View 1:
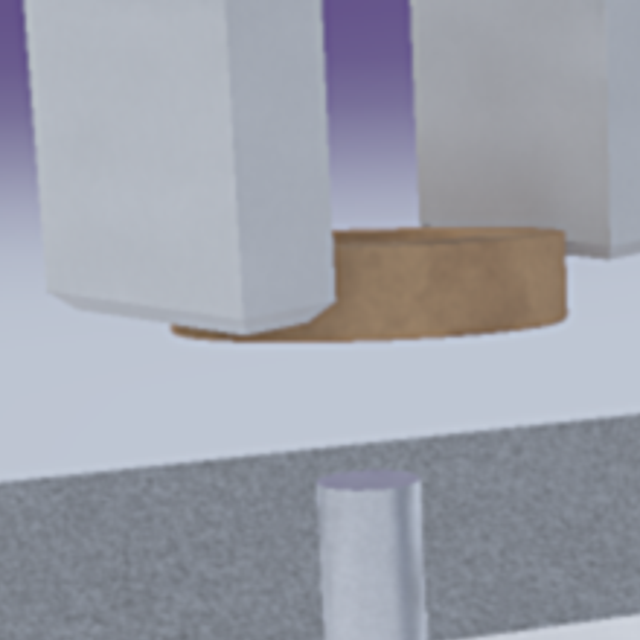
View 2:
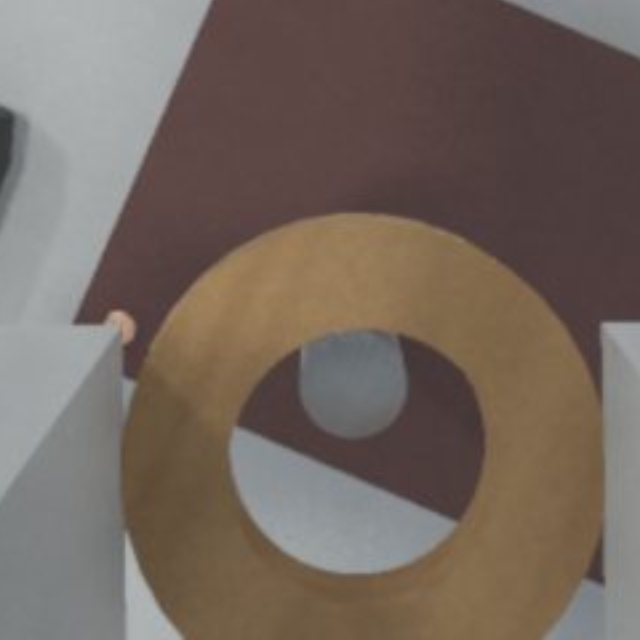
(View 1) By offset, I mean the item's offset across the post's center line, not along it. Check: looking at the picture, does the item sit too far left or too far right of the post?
Too far right
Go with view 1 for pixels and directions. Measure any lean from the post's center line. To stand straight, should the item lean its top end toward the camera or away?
toward
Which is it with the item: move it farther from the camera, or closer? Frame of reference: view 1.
Move it farther from the camera, 0.7 mm.
